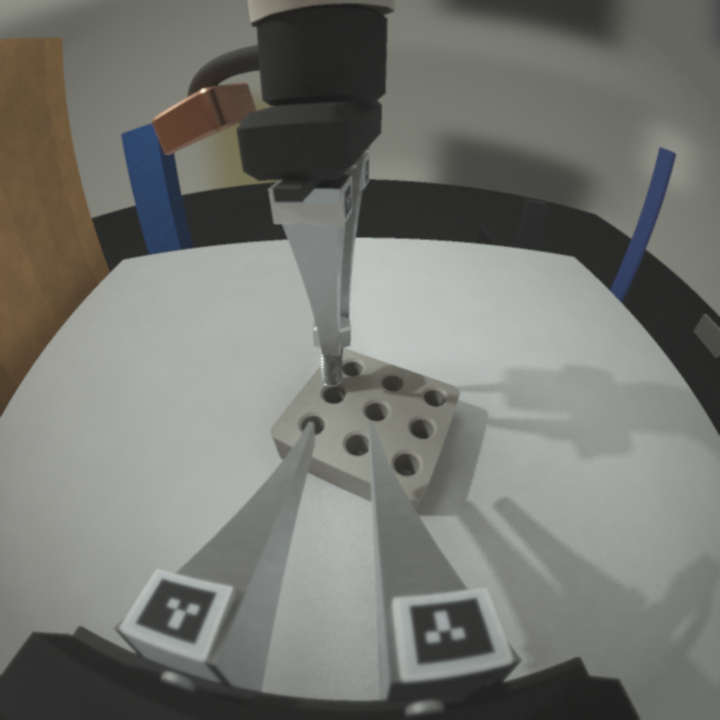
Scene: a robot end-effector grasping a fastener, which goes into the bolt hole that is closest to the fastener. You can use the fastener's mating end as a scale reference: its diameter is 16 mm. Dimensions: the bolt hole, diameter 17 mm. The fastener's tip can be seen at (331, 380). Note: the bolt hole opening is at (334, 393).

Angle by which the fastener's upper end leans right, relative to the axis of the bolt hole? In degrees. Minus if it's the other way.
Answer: +2.7
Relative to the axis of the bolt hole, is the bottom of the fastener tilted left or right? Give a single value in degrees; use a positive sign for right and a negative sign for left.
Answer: -2.7
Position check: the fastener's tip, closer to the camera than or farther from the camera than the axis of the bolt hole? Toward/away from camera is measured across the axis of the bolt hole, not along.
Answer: Farther
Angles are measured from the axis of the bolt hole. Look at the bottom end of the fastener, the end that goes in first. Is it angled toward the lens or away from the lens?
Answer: toward
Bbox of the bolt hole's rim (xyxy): [322, 385, 345, 402]
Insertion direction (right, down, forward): [-0.02, 0.72, 0.69]
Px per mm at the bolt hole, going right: 1.3
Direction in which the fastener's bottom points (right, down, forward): [-0.05, 0.83, 0.56]
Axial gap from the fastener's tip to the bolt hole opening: 5.5 mm
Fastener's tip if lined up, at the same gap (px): (333, 388)
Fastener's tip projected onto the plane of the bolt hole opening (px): (332, 385)
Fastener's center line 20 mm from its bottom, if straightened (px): (330, 361)
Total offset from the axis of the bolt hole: 8.2 mm
